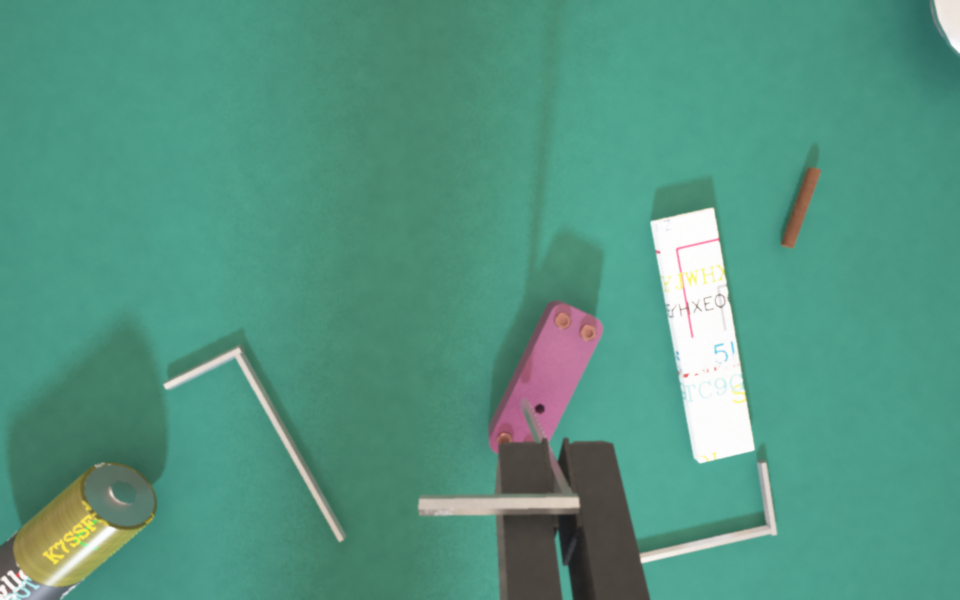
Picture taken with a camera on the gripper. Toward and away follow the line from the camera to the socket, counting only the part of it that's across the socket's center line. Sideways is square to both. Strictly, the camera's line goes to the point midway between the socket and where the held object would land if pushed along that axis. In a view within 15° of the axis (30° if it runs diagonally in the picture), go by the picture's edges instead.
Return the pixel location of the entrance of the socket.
(540, 408)
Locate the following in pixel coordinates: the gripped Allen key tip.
(524, 402)
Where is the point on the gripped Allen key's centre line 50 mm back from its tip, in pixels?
(546, 453)
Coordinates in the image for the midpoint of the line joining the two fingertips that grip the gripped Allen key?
(549, 461)
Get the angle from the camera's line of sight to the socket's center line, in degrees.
20°
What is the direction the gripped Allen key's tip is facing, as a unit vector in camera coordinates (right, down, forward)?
[-0.03, -0.03, 1.00]
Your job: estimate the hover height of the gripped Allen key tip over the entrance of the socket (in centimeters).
0.31 cm
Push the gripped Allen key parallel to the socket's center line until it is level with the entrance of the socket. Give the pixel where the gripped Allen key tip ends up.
(523, 399)
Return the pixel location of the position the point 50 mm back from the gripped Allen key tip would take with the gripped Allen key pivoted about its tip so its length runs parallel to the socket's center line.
(549, 467)
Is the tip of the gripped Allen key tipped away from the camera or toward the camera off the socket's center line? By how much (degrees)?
away, 4°
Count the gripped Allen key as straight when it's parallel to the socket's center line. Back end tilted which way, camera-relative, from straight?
Toward the camera.
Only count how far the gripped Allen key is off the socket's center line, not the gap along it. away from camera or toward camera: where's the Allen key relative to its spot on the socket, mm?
toward camera, 5.3 mm
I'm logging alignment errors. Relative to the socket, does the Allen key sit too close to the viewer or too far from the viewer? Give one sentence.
It sits too close to the viewer.
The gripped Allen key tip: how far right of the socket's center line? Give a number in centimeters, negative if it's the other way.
-0.40
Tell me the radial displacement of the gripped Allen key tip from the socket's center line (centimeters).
0.66 cm
